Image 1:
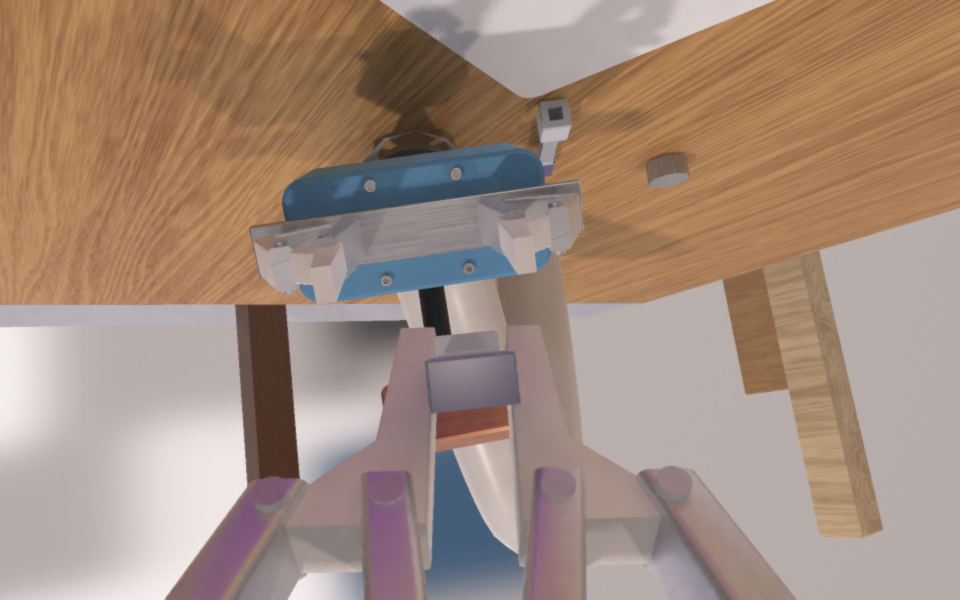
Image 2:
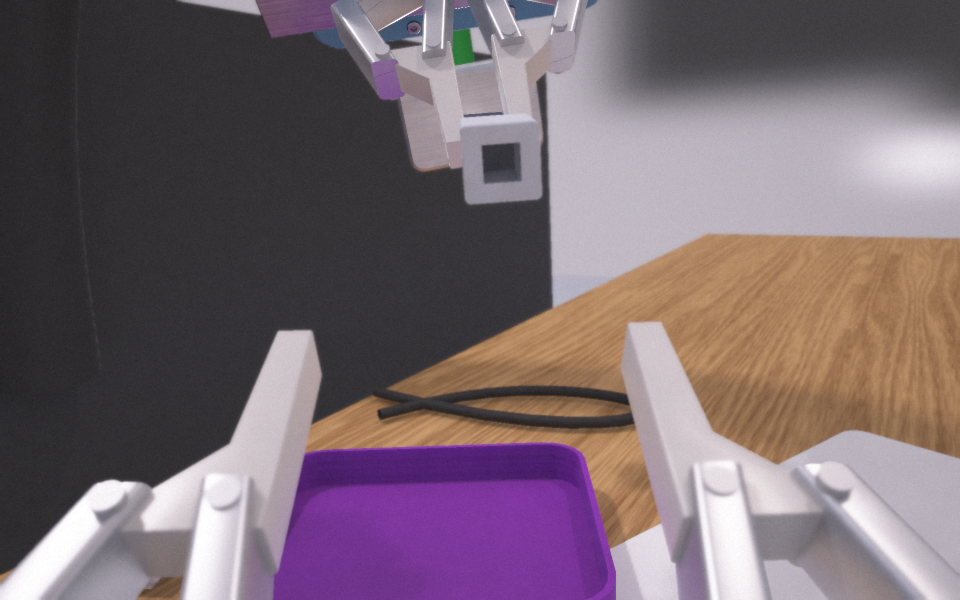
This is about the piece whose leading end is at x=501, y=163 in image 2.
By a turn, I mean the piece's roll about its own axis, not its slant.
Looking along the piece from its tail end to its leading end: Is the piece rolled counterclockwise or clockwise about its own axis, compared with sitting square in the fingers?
counterclockwise
